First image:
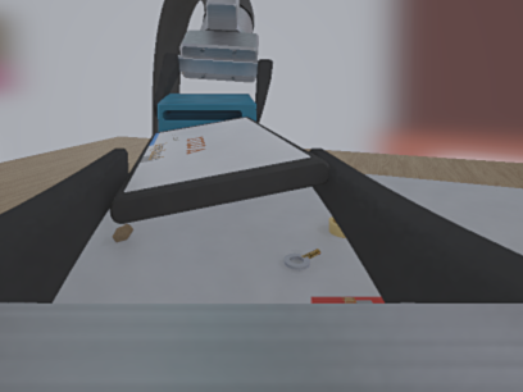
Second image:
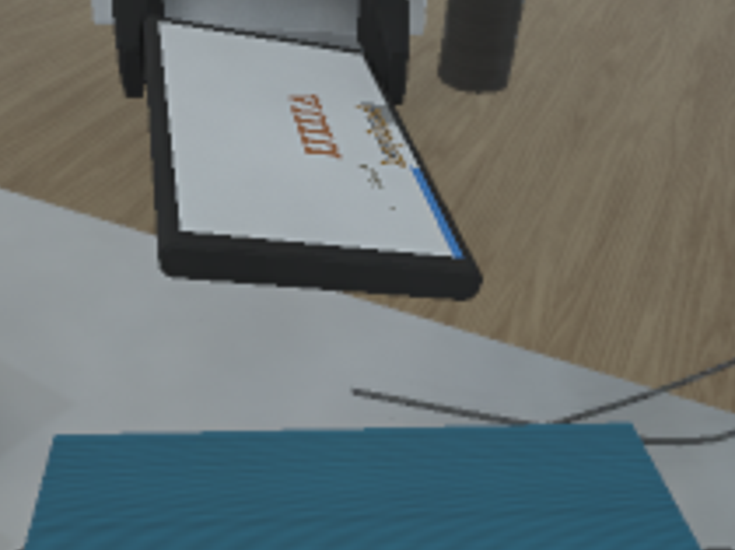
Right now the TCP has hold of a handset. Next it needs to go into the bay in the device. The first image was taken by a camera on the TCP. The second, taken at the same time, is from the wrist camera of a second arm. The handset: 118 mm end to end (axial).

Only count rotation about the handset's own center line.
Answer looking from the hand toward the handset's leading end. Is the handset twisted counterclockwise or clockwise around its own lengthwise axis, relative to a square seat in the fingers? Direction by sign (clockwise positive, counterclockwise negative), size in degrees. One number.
-9
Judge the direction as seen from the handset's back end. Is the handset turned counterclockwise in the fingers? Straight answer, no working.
Yes
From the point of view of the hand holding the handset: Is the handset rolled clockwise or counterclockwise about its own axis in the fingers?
Counterclockwise
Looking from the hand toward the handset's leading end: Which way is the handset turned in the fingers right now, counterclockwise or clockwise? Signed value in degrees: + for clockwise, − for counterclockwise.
-9
